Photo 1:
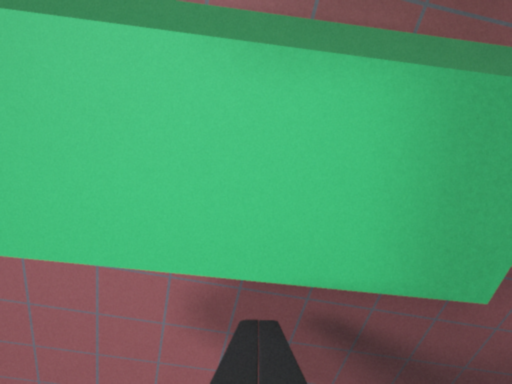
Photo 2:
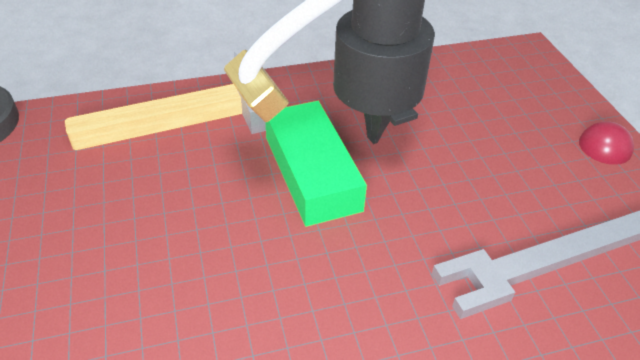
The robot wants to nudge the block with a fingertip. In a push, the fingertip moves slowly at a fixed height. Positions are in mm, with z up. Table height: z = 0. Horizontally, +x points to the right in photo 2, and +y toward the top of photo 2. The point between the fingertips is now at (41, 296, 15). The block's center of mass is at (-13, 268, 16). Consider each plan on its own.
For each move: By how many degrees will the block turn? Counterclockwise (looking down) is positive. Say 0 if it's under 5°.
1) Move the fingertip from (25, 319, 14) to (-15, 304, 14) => 15
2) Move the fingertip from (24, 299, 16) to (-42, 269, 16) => 35
